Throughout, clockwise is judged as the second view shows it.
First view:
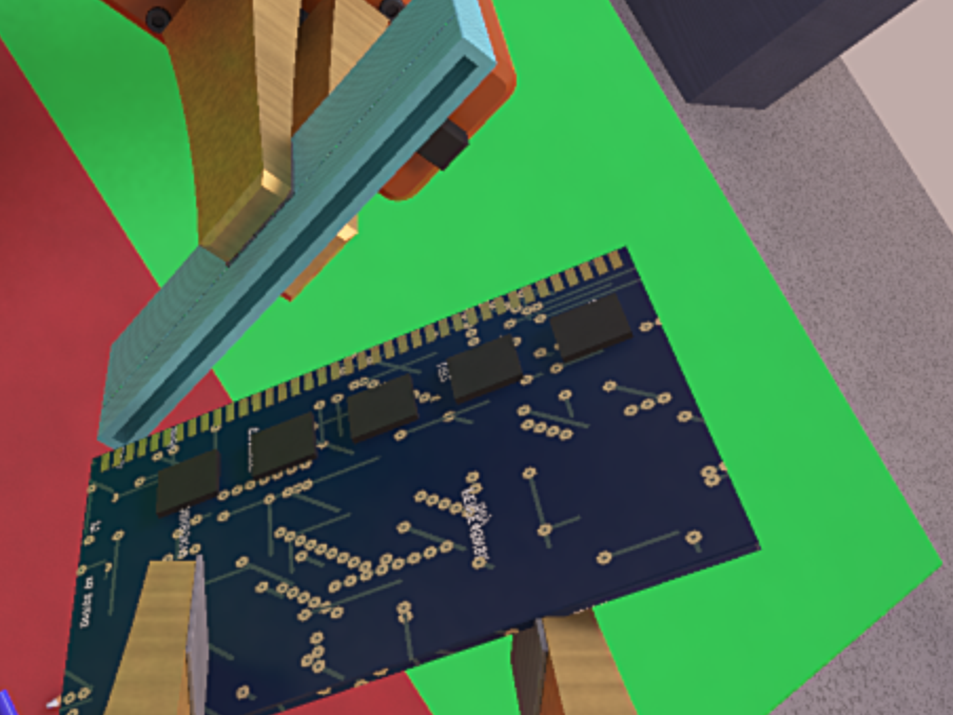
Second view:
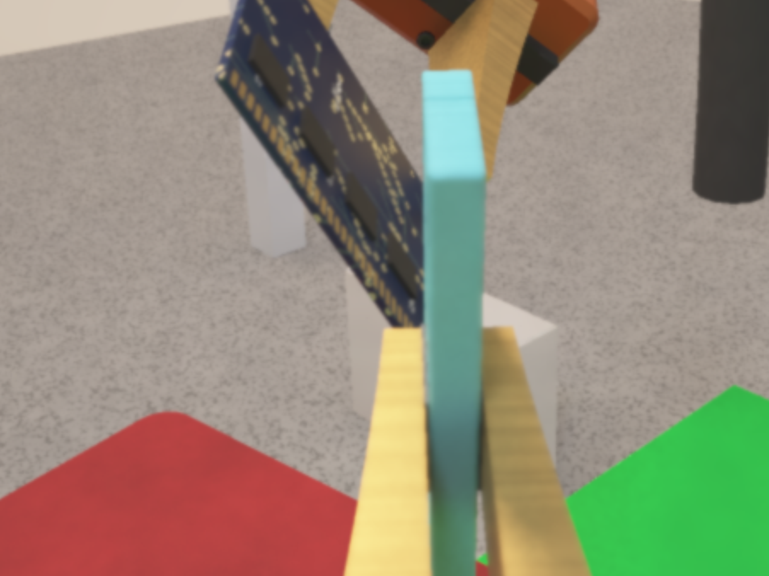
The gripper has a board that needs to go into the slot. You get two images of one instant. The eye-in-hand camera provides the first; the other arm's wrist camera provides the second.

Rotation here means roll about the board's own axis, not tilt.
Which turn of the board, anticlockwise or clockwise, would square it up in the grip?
anticlockwise
